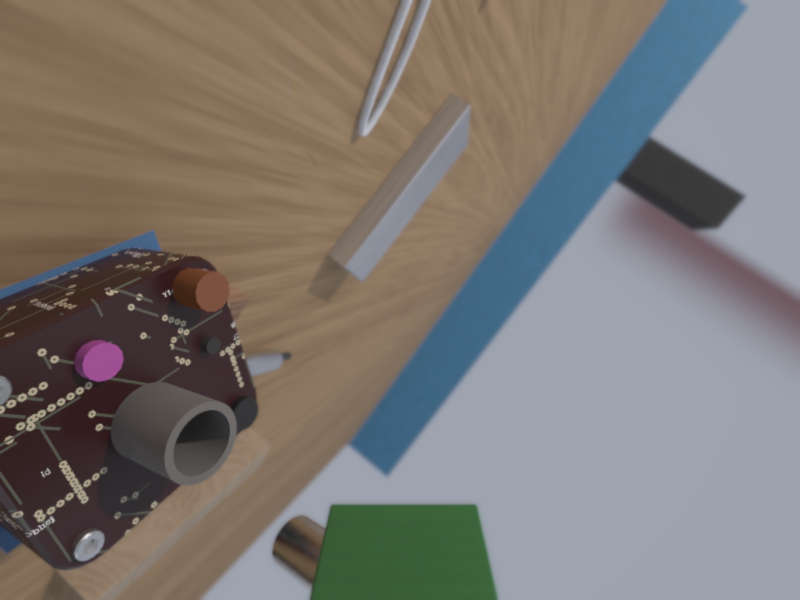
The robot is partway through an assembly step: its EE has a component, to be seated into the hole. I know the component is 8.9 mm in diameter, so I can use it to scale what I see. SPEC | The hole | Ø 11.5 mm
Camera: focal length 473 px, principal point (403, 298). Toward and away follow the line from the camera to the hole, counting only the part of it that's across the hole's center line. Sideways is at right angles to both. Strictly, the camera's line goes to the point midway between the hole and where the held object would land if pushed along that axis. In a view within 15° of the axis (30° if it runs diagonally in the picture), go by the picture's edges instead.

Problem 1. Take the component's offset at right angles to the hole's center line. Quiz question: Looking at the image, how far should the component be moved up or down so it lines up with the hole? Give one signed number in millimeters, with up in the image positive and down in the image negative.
+7.9 mm

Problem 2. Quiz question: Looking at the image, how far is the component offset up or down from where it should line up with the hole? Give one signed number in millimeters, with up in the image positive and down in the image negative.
-7.9 mm

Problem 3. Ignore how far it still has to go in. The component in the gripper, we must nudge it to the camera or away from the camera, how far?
To the camera, 17.0 mm.

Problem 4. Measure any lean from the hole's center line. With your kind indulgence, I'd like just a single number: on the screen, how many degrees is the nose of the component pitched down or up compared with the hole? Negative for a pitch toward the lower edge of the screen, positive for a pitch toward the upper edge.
+5°

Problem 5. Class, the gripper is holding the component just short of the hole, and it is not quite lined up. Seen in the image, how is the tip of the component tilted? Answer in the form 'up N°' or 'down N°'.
up 5°

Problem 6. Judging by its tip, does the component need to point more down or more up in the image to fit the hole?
down

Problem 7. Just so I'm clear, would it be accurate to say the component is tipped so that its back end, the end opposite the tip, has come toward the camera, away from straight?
Yes
